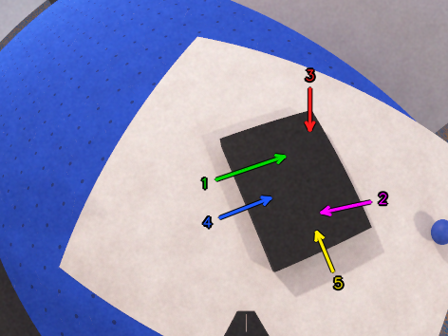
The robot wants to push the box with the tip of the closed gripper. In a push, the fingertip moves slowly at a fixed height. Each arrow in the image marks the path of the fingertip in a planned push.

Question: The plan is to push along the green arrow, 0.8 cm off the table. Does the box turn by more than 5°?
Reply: Yes.

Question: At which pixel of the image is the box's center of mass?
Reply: (295, 184)

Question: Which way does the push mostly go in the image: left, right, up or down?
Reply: right
